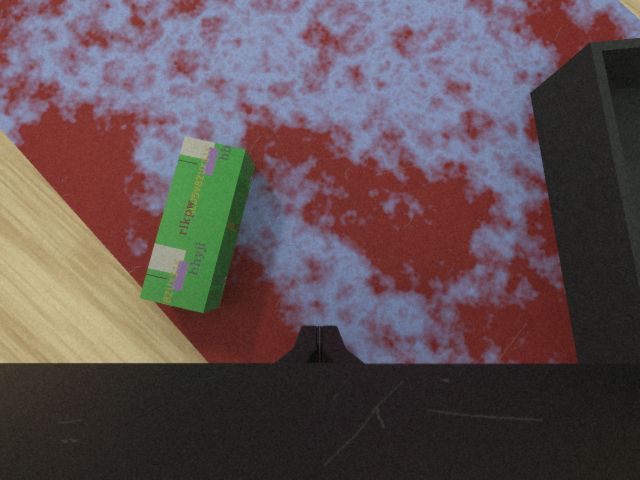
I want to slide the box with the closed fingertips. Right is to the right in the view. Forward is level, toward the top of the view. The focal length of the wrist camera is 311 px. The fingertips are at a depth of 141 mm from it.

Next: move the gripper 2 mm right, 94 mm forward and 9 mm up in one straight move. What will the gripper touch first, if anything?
Nothing

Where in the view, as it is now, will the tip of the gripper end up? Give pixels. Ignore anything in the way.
(324, 131)

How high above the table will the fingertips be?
17 mm
